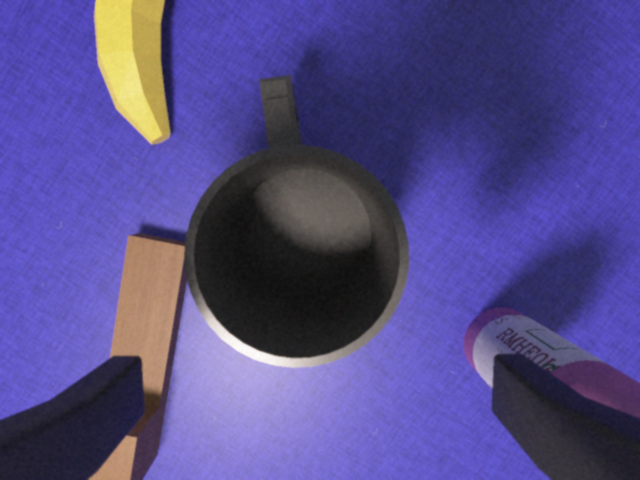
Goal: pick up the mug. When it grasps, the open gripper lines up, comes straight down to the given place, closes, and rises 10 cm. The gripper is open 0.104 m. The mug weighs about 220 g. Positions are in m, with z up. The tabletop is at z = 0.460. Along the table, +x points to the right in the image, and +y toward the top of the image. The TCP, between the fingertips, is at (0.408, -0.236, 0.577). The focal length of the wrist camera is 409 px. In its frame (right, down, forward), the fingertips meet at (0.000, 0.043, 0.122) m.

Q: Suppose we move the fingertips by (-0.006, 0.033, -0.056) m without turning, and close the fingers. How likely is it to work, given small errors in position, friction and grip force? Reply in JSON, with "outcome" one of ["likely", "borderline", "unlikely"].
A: {"outcome": "likely"}

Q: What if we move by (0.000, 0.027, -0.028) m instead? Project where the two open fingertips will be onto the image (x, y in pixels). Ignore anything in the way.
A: (173, 278) and (462, 277)

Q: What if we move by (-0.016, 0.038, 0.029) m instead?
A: (5, 279) and (482, 277)

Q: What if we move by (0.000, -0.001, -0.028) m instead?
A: (175, 354) and (460, 352)
